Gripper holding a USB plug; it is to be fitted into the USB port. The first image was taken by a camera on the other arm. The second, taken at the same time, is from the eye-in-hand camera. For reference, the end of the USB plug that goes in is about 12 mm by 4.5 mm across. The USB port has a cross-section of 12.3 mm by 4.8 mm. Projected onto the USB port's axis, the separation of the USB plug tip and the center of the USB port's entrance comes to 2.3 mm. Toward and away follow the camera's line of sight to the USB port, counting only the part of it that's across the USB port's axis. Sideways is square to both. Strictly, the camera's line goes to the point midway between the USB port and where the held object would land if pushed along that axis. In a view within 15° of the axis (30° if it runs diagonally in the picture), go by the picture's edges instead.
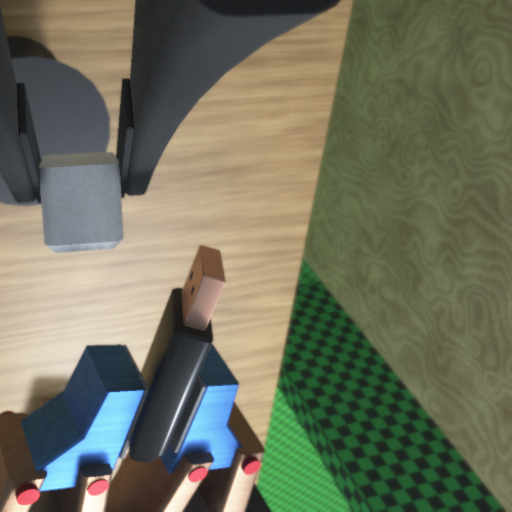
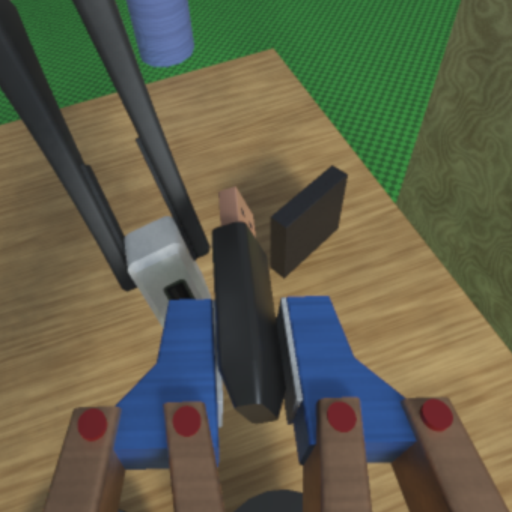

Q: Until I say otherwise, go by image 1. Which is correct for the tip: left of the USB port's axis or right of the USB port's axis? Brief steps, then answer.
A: Tip at x=212, y=261, USB port at x=88, y=235
Gap along the axis ≈ 2.3 mm
Pushed straight in, it lands at x=212, y=250
Its miss has a component of 122.1 px right
Scale that way ≈ 4.86 px/mm
Offset = 122.1 / 4.86 = 25.1 mm
=> Right

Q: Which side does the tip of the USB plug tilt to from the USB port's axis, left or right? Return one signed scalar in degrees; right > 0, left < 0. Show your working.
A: Tip at x=212, y=261
30 mm back along its center line: x=165, y=379
If it were straight, that would be at x=217, y=407
The difference has a component of 48.6 px left
At about 4.86 px/mm, that's 48.6 / 4.86 = 10.0 mm
Its tail end leans asin(10.0 / 30) = 19° that way, so its tip points right
=> 19

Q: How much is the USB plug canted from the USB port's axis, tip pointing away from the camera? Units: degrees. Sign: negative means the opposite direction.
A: -16

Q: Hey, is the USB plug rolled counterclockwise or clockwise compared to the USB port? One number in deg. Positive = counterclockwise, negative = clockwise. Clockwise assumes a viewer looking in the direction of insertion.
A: 5

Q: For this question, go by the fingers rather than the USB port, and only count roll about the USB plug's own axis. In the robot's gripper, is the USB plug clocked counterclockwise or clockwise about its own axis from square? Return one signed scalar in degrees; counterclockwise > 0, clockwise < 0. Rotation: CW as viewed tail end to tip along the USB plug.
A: 23

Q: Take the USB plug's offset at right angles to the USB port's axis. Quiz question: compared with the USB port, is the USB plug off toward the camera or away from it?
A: Toward it

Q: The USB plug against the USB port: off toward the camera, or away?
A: toward the camera

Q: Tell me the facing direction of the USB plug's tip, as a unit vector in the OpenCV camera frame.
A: [0.30, -0.86, -0.42]

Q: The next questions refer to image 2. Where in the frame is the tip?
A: x=235, y=203

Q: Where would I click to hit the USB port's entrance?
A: x=183, y=301

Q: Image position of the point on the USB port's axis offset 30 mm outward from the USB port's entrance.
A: x=208, y=388

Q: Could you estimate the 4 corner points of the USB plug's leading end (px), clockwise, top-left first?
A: x=217, y=191, x=235, y=185, x=253, y=214, x=236, y=219

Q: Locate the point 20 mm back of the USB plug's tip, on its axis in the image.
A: x=243, y=273

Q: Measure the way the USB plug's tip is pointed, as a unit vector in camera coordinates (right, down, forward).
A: [-0.02, -0.74, 0.67]

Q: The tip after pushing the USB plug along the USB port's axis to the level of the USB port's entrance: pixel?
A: x=233, y=199

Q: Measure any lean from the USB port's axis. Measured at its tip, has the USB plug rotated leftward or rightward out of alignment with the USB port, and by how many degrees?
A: Rightward, 17°

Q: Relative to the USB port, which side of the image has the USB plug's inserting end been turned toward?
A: Right
